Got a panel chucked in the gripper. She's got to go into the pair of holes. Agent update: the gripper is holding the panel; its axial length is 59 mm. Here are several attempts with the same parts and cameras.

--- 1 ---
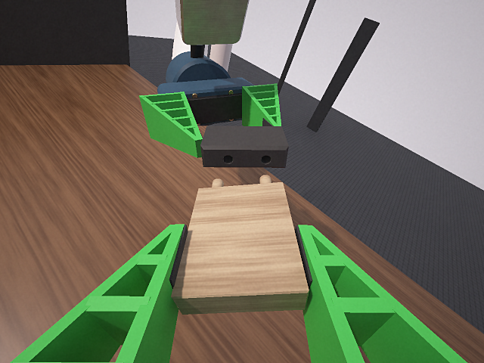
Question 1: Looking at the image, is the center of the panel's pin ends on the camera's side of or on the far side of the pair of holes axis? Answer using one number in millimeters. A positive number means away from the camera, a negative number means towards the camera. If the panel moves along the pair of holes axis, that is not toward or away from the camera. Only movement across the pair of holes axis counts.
-5.9
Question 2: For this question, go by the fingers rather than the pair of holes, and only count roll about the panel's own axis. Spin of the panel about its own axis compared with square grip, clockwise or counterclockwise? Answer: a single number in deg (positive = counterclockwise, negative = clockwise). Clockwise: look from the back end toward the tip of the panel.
6
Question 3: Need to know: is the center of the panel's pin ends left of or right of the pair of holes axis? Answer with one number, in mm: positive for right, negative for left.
-3.2
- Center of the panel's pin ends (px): [241, 180]

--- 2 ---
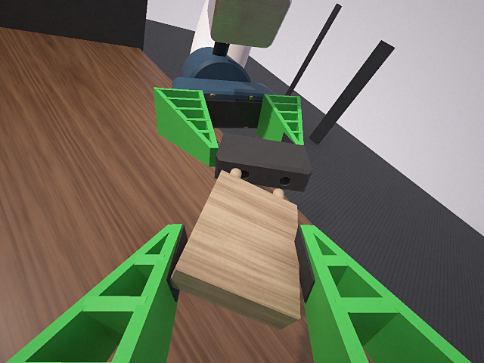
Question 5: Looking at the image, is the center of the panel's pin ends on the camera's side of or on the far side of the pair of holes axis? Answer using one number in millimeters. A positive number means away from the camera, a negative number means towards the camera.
-6.7
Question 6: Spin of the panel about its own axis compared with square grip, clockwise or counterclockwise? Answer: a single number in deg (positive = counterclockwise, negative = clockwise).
-23
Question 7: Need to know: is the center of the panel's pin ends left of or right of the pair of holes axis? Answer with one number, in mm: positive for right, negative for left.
-3.5
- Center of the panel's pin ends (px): [257, 182]

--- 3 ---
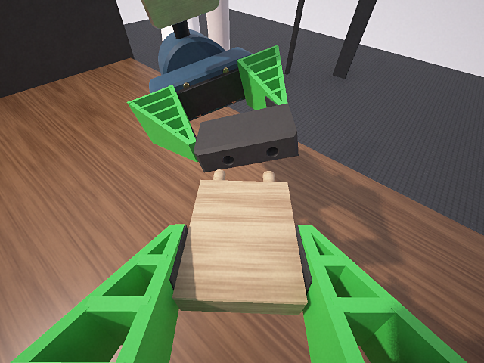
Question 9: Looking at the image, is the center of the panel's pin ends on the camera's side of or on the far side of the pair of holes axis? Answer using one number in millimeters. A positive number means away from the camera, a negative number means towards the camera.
0.5
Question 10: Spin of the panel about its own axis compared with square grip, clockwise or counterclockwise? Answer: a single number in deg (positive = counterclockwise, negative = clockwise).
0
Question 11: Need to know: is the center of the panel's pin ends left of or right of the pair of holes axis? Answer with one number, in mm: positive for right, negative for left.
-3.2
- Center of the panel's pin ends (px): [244, 173]

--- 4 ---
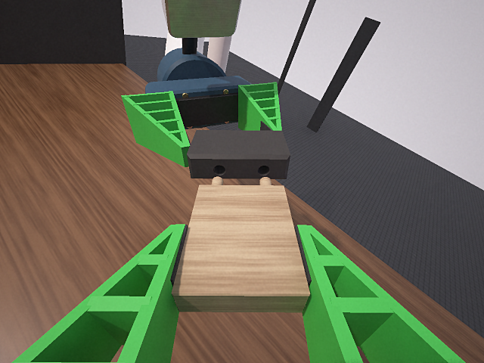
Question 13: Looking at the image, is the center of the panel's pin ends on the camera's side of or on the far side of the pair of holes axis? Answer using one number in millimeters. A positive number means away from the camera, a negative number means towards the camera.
0.0
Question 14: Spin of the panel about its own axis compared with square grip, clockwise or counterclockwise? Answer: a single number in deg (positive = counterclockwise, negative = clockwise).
0
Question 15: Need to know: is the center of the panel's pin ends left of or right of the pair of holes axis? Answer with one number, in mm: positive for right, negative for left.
0.0
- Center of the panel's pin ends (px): [241, 180]

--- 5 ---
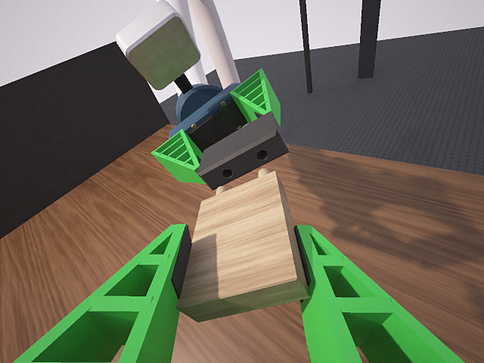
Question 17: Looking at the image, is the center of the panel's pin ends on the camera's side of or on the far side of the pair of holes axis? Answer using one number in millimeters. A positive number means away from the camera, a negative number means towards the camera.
-1.9
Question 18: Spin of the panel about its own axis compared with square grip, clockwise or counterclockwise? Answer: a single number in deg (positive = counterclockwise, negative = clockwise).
28
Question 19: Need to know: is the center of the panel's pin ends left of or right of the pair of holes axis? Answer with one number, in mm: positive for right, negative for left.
-1.1
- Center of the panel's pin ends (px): [242, 181]

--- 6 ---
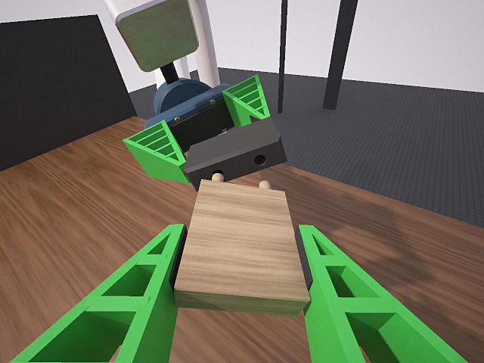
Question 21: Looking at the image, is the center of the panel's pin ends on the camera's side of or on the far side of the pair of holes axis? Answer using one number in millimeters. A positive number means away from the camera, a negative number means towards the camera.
2.4
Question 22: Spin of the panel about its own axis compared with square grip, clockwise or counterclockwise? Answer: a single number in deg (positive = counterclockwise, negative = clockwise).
-10
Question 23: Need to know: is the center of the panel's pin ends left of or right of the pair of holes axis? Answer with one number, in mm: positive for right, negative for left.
0.7
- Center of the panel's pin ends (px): [241, 180]

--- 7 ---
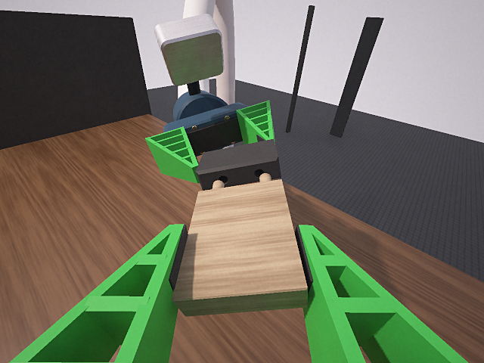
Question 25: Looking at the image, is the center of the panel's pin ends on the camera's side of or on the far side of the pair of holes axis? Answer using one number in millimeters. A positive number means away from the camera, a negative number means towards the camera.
-14.1
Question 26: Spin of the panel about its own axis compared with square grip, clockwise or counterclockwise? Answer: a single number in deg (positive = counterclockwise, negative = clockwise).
11
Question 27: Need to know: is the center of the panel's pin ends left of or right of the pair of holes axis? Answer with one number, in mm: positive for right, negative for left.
0.3
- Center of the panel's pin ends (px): [241, 180]

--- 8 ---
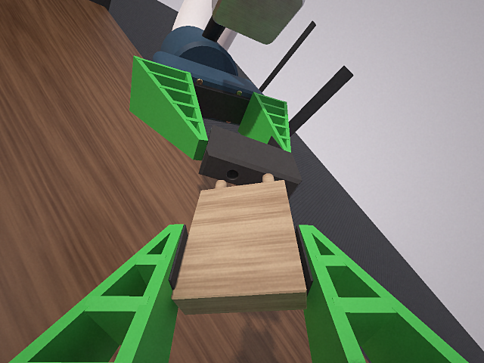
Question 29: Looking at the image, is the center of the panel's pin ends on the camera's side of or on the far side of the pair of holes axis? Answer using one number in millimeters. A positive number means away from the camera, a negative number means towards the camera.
-4.8
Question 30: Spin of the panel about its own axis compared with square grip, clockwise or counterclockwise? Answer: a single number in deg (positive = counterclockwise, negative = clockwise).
11
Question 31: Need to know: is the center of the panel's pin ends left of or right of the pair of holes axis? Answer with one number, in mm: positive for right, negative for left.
-4.6
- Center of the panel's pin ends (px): [244, 180]
